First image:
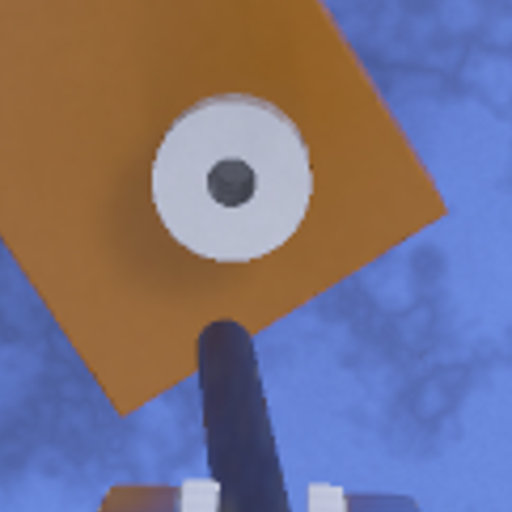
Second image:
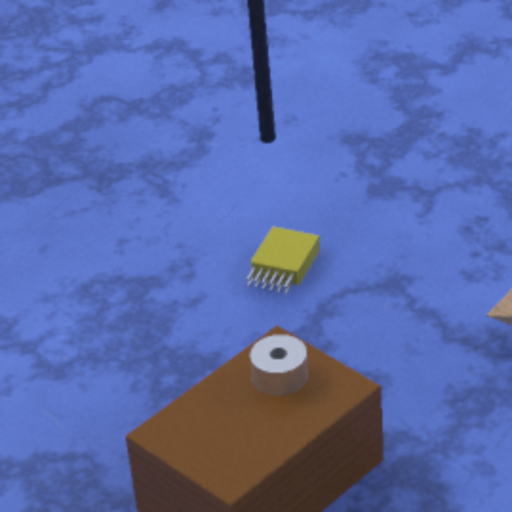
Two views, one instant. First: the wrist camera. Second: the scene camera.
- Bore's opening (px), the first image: (231, 182)
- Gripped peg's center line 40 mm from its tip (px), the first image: (249, 497)
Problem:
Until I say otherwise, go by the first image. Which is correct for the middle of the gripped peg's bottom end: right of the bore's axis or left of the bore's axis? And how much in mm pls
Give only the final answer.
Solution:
Right, 1 mm
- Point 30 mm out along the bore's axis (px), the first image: (223, 229)
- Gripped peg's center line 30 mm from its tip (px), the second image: (258, 35)
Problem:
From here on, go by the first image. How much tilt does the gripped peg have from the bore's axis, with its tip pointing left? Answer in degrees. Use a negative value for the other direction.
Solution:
3.3
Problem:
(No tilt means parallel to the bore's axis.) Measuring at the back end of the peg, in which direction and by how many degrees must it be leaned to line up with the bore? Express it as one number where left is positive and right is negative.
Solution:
+3.3°
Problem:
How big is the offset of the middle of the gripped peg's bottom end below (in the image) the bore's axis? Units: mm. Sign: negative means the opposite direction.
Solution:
2
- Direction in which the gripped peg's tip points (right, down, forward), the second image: [0.01, 0.82, 0.57]
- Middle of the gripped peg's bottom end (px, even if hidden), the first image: (224, 346)
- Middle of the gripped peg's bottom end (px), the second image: (268, 140)
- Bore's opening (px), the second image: (278, 353)
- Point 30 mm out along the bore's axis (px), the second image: (271, 268)
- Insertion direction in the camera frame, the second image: [0.00, 0.79, 0.61]
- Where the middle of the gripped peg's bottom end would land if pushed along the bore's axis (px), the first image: (242, 203)
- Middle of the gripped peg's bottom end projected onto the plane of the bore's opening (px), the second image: (284, 349)
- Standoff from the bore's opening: 70 mm
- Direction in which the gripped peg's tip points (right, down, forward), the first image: [-0.06, -0.27, 0.96]
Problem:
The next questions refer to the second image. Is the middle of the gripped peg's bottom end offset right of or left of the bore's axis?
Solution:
Right
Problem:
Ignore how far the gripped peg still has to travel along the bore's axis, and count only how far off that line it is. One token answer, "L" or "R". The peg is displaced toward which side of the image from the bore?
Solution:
R
